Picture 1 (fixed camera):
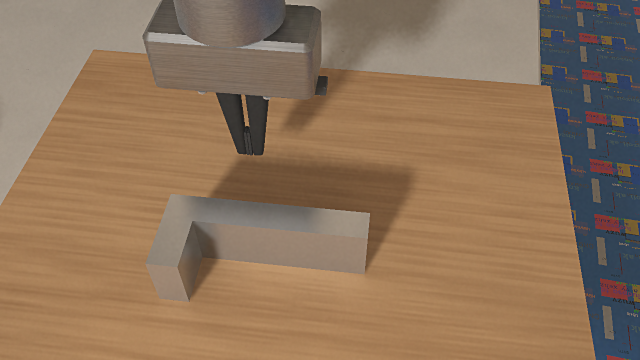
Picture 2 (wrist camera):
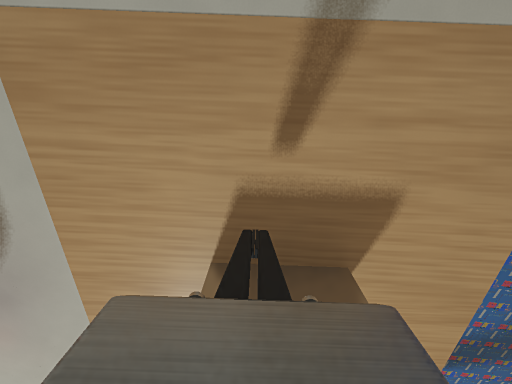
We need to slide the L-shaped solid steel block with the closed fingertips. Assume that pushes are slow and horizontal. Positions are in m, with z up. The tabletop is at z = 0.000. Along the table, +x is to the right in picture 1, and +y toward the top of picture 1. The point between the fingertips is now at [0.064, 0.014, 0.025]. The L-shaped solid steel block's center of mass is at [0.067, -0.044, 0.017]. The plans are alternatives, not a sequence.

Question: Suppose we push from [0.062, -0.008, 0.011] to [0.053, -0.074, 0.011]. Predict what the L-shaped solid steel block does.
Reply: It slides, and turns counterclockwise by about 25° (seen from above).

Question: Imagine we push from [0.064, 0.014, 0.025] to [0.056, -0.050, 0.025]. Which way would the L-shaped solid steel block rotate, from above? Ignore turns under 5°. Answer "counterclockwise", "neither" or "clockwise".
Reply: counterclockwise

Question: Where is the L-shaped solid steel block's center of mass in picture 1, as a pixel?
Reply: [249, 239]

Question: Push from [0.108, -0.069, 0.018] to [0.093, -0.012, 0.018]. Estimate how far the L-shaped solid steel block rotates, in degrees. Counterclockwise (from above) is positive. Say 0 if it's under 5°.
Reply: 39

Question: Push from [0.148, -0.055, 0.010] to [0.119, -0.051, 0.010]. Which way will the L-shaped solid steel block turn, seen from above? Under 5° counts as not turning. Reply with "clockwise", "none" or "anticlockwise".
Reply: none

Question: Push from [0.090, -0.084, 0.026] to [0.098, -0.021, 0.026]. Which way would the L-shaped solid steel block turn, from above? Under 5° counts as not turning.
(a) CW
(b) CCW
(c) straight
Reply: b

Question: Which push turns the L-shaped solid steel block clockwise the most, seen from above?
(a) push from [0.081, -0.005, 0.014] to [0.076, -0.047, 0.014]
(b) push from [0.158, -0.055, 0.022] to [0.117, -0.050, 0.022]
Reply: (a)
